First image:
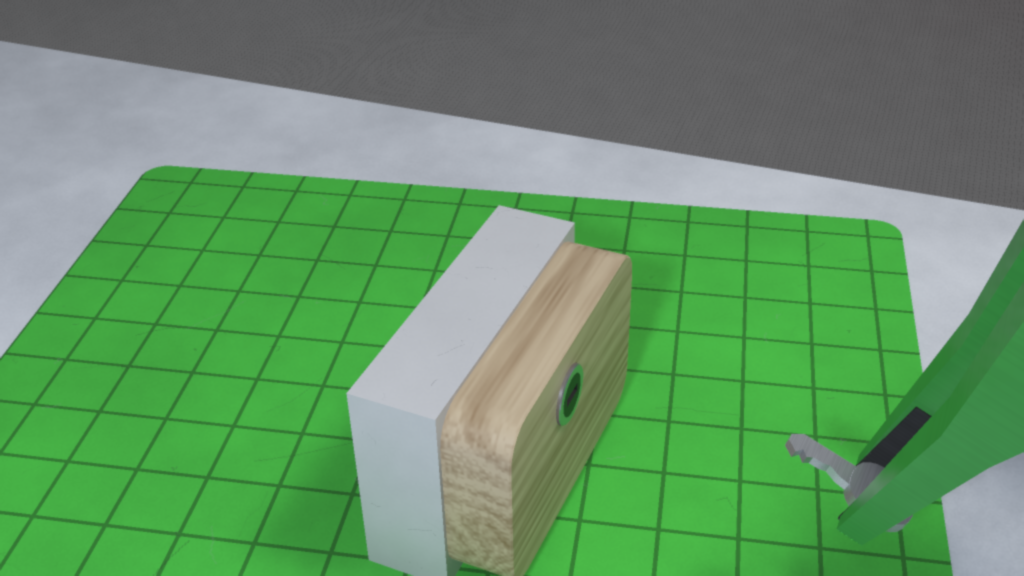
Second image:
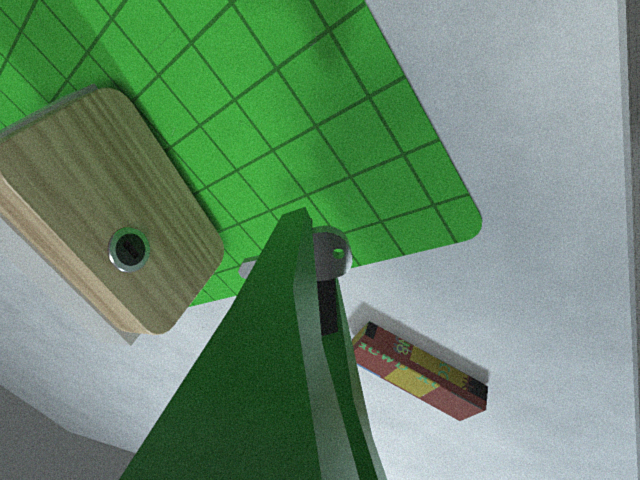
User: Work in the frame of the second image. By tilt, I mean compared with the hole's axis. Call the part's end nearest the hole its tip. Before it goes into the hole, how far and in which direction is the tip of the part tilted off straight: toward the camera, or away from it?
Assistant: 18° toward the camera

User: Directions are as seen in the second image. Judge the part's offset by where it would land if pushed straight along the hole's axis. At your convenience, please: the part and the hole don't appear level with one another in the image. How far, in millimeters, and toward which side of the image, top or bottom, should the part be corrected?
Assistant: Toward the top, 10.1 mm

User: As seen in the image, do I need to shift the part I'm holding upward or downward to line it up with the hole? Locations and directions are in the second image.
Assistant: upward

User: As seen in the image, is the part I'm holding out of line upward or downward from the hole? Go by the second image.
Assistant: downward

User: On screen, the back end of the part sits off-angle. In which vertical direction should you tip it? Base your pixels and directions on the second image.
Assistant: Down

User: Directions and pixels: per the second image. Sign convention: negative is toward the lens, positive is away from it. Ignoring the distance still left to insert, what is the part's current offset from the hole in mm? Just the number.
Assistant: -4.8

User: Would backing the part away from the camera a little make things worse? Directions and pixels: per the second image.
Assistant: No

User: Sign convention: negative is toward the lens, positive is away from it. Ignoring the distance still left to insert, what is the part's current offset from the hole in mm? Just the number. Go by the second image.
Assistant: -4.8
